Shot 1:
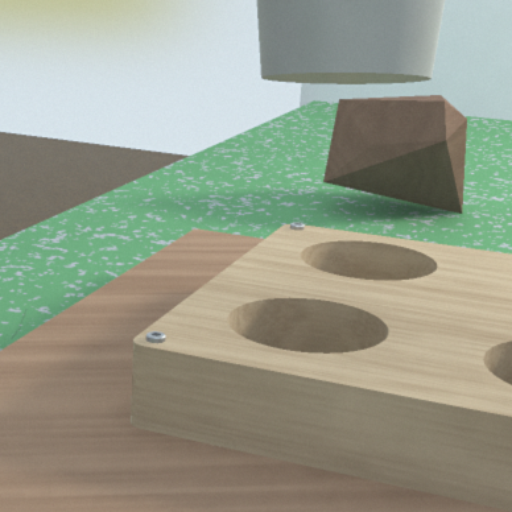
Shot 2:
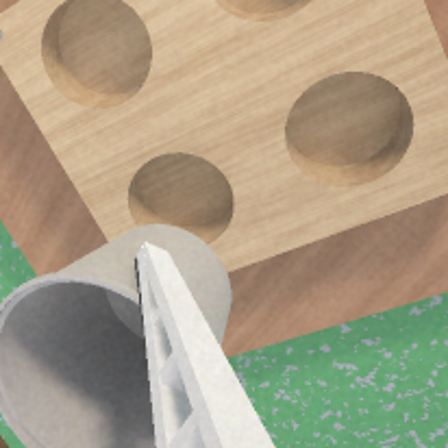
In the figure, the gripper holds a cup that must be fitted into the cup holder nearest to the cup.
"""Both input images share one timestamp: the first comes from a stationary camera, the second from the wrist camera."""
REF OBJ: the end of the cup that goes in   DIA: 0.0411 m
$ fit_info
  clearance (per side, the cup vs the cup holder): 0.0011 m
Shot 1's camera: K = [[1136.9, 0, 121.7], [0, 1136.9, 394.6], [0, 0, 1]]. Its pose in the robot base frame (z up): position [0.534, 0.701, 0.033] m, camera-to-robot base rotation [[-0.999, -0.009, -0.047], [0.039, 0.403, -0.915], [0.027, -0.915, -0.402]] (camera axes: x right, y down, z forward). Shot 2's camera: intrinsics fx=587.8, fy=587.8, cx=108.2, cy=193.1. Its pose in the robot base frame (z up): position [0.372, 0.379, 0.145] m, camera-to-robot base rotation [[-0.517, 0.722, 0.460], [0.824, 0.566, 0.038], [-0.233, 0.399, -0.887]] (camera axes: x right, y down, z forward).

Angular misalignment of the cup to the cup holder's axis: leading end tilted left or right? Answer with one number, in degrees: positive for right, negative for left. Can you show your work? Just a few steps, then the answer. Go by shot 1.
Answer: Leading end at (345, 78)
10 mm back along its center line: (347, 36)
If it were straight, that would be at (349, 36)
The difference has a component of 2.0 px left
At about 4.18 px/mm, that's 2.0 / 4.18 = 0.5 mm
Its tail end leans asin(0.5 / 10) = 3° that way, so its leading end points right
So: +3

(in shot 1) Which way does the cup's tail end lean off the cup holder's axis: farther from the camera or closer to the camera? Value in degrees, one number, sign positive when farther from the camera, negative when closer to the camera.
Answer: +12
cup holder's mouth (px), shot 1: (307, 323)
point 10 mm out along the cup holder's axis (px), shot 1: (310, 288)
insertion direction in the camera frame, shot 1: [-0.03, 0.92, 0.40]
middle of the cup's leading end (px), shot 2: (164, 287)
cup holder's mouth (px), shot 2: (179, 202)
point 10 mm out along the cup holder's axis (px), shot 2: (176, 213)
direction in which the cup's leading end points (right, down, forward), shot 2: [0.40, -0.27, 0.88]
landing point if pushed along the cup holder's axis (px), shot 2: (188, 200)
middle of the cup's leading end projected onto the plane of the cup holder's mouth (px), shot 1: (319, 326)
